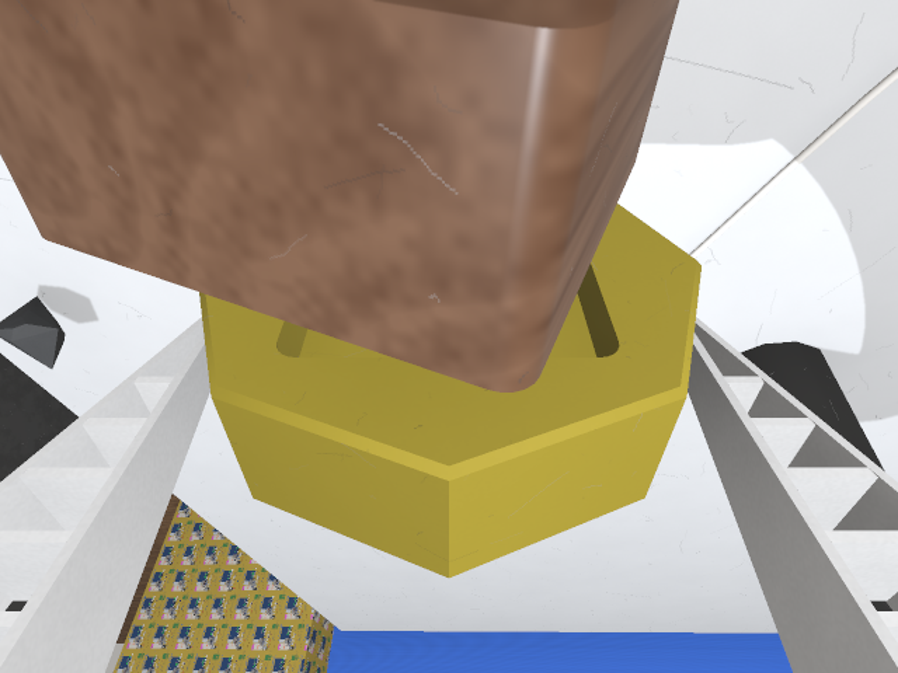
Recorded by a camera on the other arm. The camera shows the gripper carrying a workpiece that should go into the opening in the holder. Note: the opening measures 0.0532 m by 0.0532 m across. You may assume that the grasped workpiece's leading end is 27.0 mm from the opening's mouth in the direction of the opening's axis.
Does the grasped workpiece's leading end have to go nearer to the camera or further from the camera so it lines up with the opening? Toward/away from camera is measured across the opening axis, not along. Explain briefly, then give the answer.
Leading end at (384, 187), opening at (448, 260)
Gap along the axis ≈ 27.0 mm
Pushed straight in, it lands at (398, 354)
Its miss has a component of 90.5 px nearer to the camera
Scale that way ≈ 3.56 px/mm
Offset = 90.5 / 3.56 = 25.4 mm
Final answer: Further

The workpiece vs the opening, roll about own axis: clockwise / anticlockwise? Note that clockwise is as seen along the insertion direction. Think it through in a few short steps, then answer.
Across its leading end, its midline runs from (211, 145) to (600, 239)
Matched to the opening, that would run from (163, 178) to (600, 196)
So it's rolled about 24° clockwise
Final answer: Clockwise

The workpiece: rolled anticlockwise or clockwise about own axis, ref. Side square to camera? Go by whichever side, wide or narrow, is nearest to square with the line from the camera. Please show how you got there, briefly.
Across its leading end, its midline runs from (211, 145) to (600, 239)
Square to the camera, that would run from (155, 189) to (594, 186)
So it's rolled about 30° clockwise
Final answer: Clockwise

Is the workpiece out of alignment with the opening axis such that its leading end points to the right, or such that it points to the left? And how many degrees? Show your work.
Leading end at (384, 187)
10 mm back along its center line: (381, 100)
If it were straight, that would be at (377, 100)
The difference has a component of 4.0 px to the right
At about 9.33 px/mm, that's 4.0 / 9.33 = 0.4 mm
Its back end leans asin(0.4 / 10) = 2° that way, so its leading end points to the left
Final answer: 2° left
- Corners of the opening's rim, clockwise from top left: (329, 196), (566, 196), (624, 357), (271, 357)
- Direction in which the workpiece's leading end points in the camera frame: [-0.04, 0.76, 0.65]
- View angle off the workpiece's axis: 65°
